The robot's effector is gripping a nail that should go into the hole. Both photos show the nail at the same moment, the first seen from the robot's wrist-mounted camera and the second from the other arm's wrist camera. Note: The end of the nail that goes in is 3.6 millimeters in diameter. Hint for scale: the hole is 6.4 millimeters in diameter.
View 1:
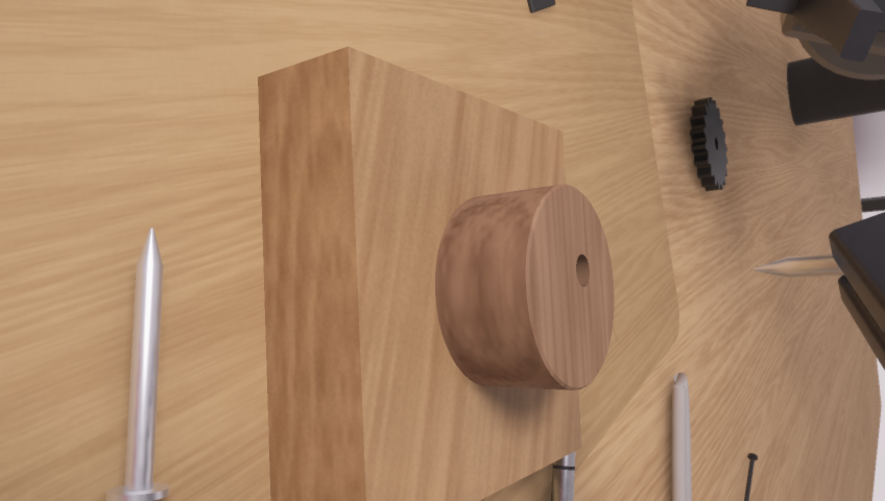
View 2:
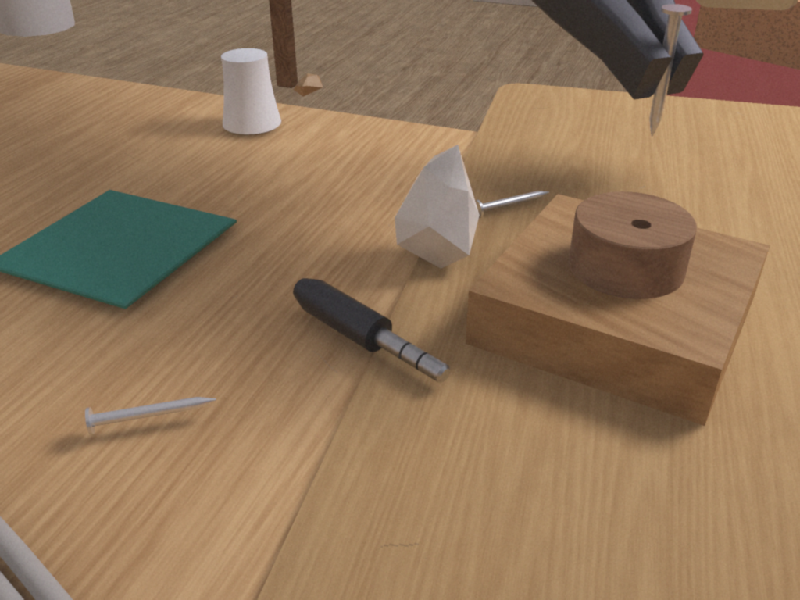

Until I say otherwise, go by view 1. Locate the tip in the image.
(753, 269)
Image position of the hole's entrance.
(583, 270)
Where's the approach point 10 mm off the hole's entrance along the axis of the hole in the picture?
(633, 267)
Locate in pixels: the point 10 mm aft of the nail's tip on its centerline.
(820, 265)
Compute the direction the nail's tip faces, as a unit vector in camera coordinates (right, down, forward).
[-0.82, 0.08, 0.57]
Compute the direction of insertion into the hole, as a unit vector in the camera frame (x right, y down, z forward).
[-0.82, 0.08, 0.57]
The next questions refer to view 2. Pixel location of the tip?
(652, 136)
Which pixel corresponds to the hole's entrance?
(641, 224)
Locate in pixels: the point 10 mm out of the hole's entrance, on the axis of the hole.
(646, 196)
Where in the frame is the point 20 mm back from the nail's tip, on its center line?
(664, 70)
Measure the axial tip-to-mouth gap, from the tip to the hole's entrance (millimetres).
30
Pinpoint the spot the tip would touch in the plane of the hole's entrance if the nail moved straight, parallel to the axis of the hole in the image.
(635, 224)
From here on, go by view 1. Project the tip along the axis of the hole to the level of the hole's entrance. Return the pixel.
(586, 279)
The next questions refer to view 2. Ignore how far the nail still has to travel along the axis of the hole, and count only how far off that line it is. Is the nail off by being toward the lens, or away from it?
Toward the lens, 1 mm.
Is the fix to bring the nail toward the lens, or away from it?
Away from the lens, 1 mm.
